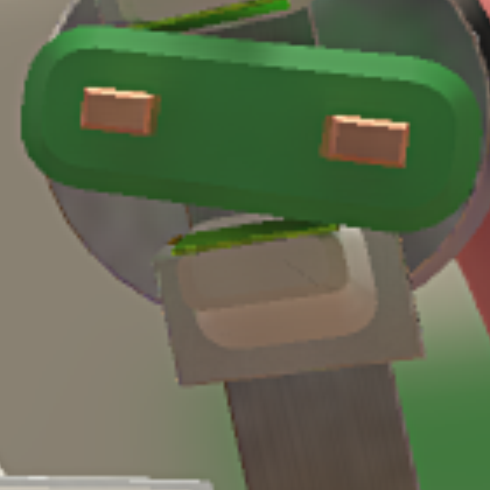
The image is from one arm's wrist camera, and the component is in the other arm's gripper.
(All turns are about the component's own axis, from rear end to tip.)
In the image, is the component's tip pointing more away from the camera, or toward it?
Toward
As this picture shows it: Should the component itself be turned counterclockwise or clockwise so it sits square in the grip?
Counterclockwise
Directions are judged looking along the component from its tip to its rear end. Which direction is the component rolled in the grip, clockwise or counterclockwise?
Clockwise
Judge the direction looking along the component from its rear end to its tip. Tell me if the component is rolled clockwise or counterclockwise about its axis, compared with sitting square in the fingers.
Counterclockwise
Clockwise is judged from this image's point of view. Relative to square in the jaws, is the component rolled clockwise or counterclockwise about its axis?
Clockwise
